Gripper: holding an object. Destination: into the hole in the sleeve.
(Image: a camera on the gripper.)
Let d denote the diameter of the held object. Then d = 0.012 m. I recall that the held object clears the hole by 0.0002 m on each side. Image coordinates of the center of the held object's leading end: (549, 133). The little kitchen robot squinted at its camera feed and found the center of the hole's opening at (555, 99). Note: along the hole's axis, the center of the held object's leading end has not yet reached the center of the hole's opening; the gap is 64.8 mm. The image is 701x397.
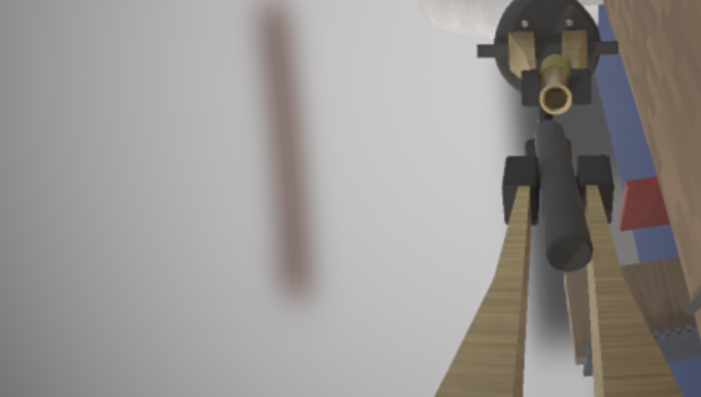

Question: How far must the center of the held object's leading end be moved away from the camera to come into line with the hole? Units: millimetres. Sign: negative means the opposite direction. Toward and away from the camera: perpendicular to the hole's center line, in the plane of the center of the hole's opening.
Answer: 6.1
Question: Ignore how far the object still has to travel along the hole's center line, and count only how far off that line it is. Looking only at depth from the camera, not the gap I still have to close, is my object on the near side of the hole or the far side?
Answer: It's on the near side.
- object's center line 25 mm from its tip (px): (553, 158)
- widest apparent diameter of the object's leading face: 26 px
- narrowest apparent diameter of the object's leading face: 24 px
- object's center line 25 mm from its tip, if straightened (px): (548, 158)
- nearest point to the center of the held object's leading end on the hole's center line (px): (555, 147)
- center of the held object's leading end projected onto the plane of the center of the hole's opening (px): (550, 87)
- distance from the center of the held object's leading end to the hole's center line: 6.7 mm
